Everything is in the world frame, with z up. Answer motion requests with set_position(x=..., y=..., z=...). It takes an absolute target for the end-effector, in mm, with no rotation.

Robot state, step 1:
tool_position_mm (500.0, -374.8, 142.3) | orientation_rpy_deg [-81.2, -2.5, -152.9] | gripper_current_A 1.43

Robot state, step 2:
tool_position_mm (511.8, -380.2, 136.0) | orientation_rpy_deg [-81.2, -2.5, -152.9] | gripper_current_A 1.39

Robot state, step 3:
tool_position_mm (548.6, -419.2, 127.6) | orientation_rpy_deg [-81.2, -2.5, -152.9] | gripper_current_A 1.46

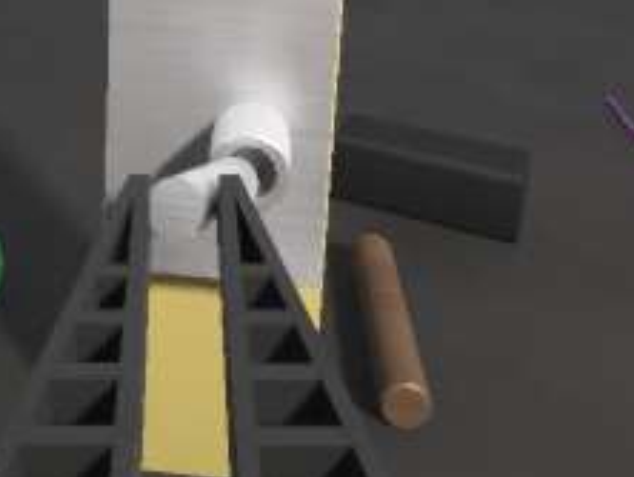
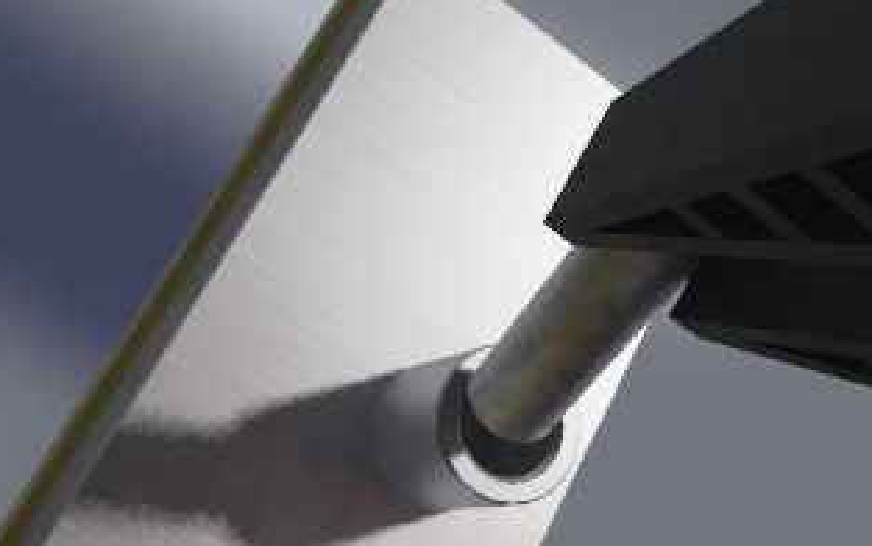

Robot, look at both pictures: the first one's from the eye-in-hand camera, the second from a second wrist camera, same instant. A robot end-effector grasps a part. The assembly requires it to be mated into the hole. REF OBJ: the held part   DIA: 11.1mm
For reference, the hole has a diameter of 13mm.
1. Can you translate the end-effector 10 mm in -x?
set_position(x=538.6, y=-419.2, z=127.6)

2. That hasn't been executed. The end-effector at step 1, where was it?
(500.0, -374.8, 142.3)
